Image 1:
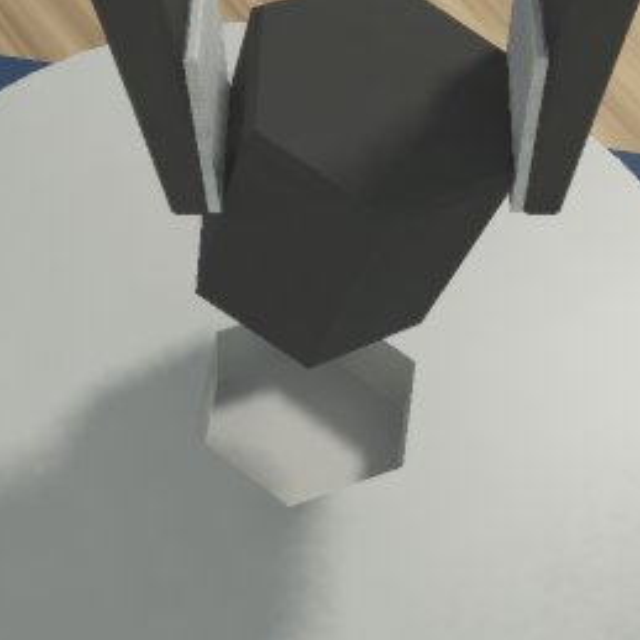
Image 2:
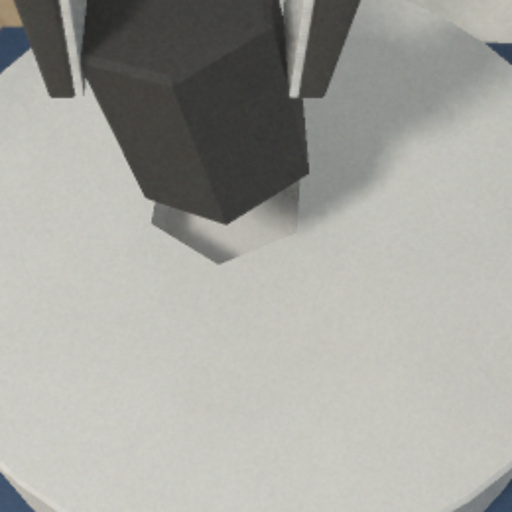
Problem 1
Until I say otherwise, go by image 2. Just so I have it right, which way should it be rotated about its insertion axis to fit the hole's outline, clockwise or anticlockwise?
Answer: Clockwise
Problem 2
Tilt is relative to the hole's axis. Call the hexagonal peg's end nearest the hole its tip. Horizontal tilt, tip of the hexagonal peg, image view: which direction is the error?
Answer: Right
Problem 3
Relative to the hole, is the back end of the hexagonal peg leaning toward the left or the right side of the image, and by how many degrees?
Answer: Toward the left side, 10 degrees
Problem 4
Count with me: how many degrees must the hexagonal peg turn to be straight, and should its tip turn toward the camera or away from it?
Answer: 5 degrees, away from the camera.
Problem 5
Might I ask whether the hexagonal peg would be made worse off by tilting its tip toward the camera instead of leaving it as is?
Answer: Yes
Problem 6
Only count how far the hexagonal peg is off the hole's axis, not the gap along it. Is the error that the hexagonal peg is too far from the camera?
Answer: No
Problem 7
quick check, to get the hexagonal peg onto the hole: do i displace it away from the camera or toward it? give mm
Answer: away from the camera, 9.1 mm
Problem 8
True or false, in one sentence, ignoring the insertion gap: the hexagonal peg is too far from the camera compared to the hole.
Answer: False, it is not too far from the camera.
